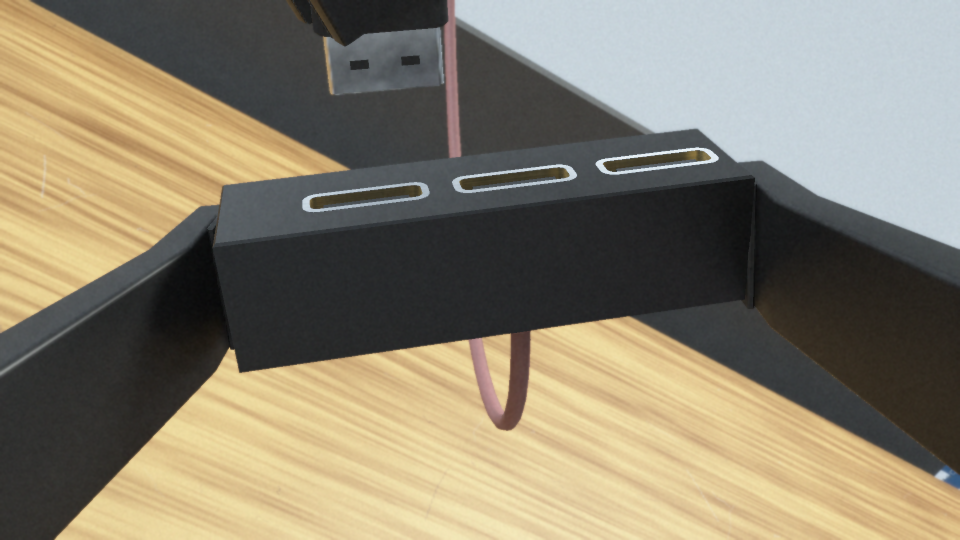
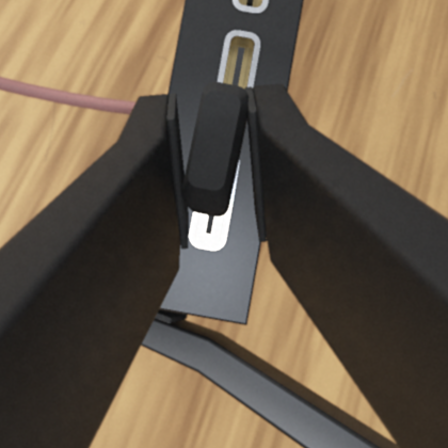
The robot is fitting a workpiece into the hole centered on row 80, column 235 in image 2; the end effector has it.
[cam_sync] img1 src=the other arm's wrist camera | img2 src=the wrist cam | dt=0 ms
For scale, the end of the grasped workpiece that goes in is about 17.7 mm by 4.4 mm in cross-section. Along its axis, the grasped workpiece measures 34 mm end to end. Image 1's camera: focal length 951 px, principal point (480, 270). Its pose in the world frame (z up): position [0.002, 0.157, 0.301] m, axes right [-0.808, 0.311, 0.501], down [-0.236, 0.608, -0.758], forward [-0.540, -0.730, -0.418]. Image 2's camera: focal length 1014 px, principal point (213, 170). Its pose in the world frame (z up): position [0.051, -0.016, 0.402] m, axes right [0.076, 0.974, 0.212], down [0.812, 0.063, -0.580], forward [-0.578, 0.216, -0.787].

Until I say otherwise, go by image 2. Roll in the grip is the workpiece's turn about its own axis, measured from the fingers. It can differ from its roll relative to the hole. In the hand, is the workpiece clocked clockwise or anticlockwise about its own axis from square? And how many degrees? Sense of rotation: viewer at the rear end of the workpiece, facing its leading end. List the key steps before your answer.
Across its leading end, its midline runs from (207, 162) to (230, 167)
Square in the fingers, that would run from (206, 166) to (230, 163)
So it's rolled about 17° clockwise
So: 17° clockwise
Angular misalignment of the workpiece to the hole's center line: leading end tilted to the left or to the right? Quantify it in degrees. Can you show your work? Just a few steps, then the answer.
Leading end at (218, 165)
30 mm back along its center line: (215, 144)
If it were straight, that would be at (221, 147)
The difference has a component of 6.3 px to the left
At about 6.34 px/mm, that's 6.3 / 6.34 = 1.0 mm
Its rear end leans asin(1.0 / 30) = 2° that way, so its leading end points to the right
So: 2° right
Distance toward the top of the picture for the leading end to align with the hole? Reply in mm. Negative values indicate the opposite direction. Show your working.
Leading end at (218, 165), hole at (235, 80)
Gap along the axis ≈ 17.9 mm
Pushed straight in, it lands at (217, 172)
Its miss has a component of 92.8 px toward the bottom of the picture
Scale that way ≈ 4.83 px/mm
Offset = 92.8 / 4.83 = 19.2 mm
So: +19.2
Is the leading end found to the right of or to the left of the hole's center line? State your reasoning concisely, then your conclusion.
Leading end at (218, 165), hole at (235, 80)
Gap along the axis ≈ 17.9 mm
Pushed straight in, it lands at (217, 172)
Its miss has a component of 18.7 px to the left
Scale that way ≈ 4.86 px/mm
Offset = 18.7 / 4.86 = 3.8 mm
So: left
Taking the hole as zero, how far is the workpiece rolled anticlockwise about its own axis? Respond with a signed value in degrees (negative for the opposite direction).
-1
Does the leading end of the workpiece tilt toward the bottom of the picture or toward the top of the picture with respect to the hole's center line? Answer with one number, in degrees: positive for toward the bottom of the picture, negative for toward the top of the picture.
+1
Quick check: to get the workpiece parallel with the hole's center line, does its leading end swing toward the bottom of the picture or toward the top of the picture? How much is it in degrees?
1° up
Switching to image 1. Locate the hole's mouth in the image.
(514, 178)
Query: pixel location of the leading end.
(386, 87)
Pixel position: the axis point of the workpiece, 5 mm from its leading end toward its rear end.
(383, 55)
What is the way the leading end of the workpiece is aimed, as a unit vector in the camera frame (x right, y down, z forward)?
[0.05, 0.90, 0.44]
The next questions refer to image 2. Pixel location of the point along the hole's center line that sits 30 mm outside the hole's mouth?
(241, 50)
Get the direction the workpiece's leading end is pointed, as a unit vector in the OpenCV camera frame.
[0.02, 0.10, 0.99]
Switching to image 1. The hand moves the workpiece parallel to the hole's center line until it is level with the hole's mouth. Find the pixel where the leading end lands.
(398, 192)
